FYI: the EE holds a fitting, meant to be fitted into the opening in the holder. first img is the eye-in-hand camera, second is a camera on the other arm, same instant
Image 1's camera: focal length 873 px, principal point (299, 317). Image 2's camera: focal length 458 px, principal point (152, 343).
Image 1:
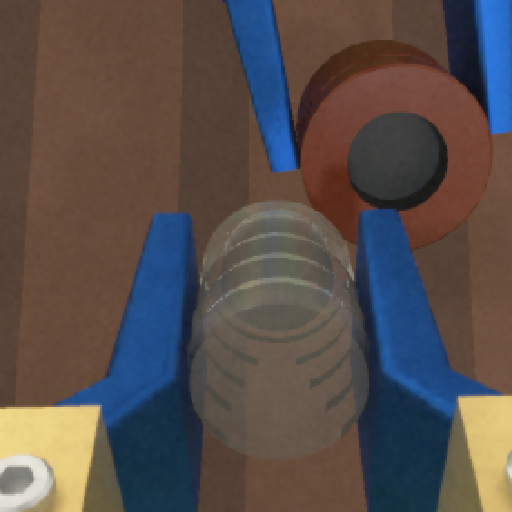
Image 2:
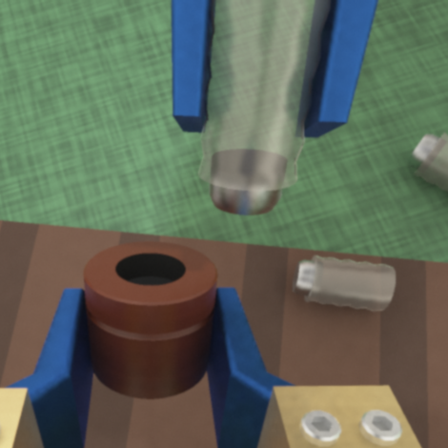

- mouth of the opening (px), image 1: (397, 162)
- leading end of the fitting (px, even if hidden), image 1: (276, 255)
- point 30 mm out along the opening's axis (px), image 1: (435, 238)
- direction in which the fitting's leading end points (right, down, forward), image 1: [-0.03, -0.42, 0.91]
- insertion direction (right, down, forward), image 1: [-0.03, -0.42, 0.91]
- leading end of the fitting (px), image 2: (243, 204)
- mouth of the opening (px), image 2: (150, 268)
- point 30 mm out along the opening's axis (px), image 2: (152, 95)
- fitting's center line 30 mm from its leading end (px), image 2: (268, 12)
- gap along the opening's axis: 10.6 mm
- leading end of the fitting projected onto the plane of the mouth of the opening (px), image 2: (236, 254)
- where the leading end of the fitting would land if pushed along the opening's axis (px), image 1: (276, 227)
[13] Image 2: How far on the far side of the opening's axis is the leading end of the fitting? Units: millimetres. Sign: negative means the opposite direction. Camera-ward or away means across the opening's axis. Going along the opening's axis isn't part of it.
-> 8.2
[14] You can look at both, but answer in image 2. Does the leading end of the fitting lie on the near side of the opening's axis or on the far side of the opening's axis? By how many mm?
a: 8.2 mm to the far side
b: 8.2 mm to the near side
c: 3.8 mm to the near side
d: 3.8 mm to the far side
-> a
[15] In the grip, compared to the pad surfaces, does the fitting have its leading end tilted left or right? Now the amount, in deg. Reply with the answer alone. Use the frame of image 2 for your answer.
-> 0°
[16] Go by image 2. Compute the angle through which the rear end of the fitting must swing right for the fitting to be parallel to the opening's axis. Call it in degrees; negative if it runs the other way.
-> 0
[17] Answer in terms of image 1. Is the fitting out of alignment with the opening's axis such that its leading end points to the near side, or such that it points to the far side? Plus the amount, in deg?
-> 0°
